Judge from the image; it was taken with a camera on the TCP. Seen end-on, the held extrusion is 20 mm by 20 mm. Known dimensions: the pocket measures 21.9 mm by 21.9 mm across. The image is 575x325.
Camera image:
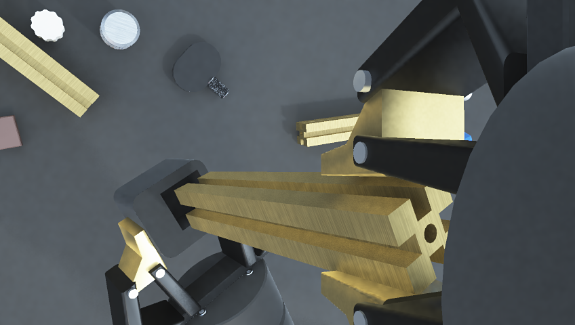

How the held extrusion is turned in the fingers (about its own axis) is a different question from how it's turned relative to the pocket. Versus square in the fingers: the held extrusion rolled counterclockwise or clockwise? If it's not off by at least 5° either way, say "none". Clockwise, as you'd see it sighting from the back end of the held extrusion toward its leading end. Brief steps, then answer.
Across its leading end, its midline runs from (192, 180) to (209, 217)
Square in the fingers, that would run from (201, 178) to (201, 220)
So it's rolled about 26° counterclockwise
Answer: counterclockwise
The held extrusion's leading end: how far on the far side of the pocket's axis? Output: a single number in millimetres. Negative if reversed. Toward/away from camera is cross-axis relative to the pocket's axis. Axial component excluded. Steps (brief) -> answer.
Leading end at (201, 199), pocket at (190, 199)
Gap along the axis ≈ 10.2 mm
Pushed straight in, it lands at (193, 197)
Its miss has a component of 2.2 px away from the camera
Scale that way ≈ 1.89 px/mm
Offset = 2.2 / 1.89 = 1.2 mm
Answer: 1.2
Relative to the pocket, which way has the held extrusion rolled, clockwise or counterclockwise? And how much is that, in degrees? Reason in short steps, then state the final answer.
Across its leading end, its midline runs from (192, 180) to (209, 217)
Matched to the pocket, that would run from (190, 181) to (211, 216)
So it's rolled about 6° clockwise
Answer: 6° clockwise
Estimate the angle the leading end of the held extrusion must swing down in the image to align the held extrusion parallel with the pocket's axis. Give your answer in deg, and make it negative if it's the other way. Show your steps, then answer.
Leading end at (201, 199)
50 mm back along its center line: (251, 206)
If it were straight, that would be at (255, 212)
The difference has a component of 4.8 px up in the image
At about 2.64 px/mm, that's 4.8 / 2.64 = 1.8 mm
Its back end leans asin(1.8 / 50) = 2° that way, so its leading end points down in the image
Answer: -2
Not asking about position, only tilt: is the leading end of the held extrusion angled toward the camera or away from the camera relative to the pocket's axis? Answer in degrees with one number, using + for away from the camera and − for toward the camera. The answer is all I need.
2
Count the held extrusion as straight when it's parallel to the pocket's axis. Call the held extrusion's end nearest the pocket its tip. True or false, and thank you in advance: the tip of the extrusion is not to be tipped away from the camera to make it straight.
True
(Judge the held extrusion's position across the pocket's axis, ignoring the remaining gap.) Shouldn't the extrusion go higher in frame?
No
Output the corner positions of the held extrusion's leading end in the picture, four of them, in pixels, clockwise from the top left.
(173, 190), (210, 171), (226, 207), (191, 228)
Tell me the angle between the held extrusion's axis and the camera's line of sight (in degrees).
22
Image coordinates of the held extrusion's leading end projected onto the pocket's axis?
(198, 202)
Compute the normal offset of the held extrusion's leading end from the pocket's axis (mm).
2.0
